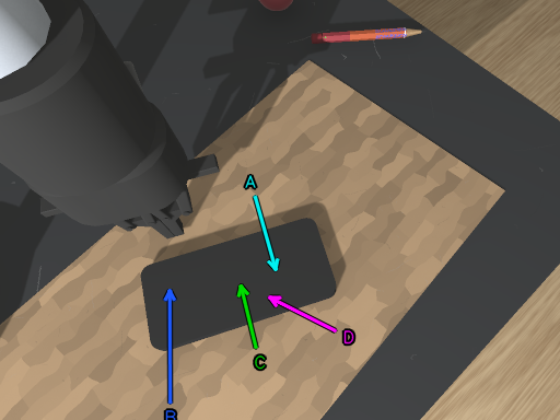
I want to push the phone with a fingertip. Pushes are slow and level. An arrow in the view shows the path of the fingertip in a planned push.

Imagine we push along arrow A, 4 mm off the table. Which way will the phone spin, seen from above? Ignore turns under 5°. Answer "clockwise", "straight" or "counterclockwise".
clockwise
